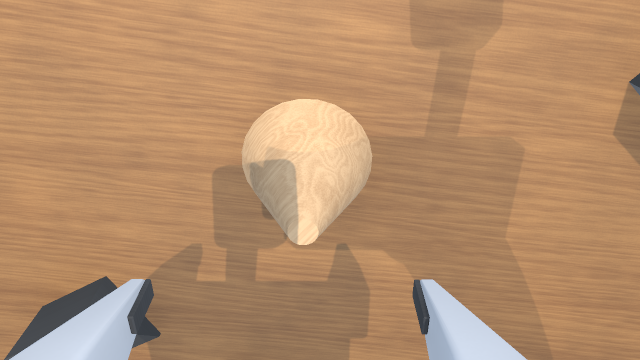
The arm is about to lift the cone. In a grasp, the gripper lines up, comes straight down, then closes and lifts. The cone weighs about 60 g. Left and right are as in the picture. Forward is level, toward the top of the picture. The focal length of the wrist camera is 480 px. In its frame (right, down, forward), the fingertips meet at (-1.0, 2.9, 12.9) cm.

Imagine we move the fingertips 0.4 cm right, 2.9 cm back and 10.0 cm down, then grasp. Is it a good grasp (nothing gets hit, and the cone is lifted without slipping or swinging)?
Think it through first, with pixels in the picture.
Open fingertips: (235, 193) and (380, 194)
Their height above the table: 2.8 cm
Way in: clear.
The fingers overlap it by 3.8 cm from their tips.
Width at the pads: 4.4 cm
Once gripped, the pads press on it about 25° from head-on.
Weight: about 60 g
Center of mass: (305, 179), 0.4 cm horizontally from the middle of where it's gripped
The pads can hold that.
Answer: Yes
